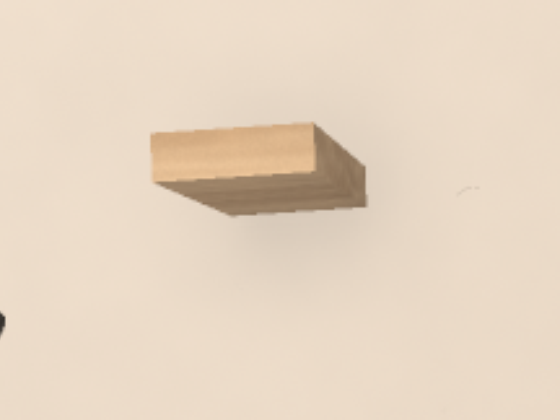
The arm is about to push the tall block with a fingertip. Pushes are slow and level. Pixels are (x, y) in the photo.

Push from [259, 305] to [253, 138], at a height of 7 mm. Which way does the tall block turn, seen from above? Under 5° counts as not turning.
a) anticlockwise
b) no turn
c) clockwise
c
